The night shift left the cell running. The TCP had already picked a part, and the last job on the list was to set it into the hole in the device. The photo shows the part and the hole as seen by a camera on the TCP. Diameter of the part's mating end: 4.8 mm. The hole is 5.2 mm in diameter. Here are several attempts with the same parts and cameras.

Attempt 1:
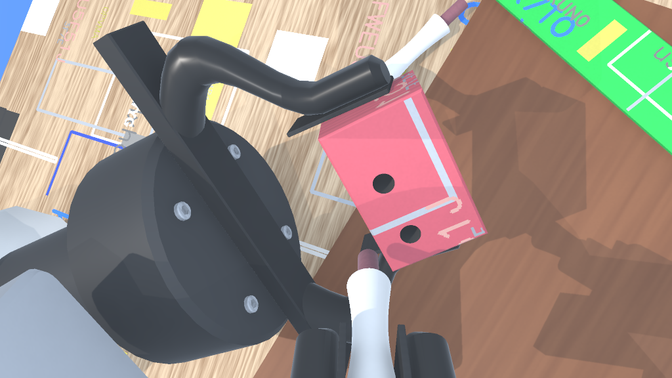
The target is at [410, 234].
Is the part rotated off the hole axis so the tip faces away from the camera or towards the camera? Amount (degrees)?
1° away
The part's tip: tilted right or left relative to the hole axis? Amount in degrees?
0°
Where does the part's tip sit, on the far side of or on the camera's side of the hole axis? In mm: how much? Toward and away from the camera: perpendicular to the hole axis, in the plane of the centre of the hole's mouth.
0.6 mm to the far side
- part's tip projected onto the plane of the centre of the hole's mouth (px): [367, 241]

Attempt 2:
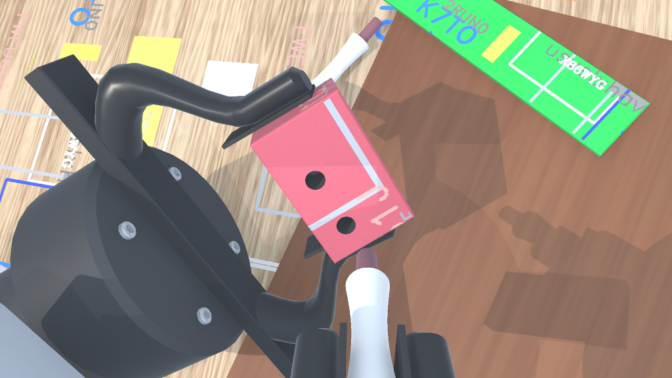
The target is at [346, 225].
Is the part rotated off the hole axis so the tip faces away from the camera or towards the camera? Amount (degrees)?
2° towards
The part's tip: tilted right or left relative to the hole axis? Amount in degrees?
8° right
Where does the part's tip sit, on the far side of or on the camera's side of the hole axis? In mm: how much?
0.9 mm to the far side
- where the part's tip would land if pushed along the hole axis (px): [356, 225]
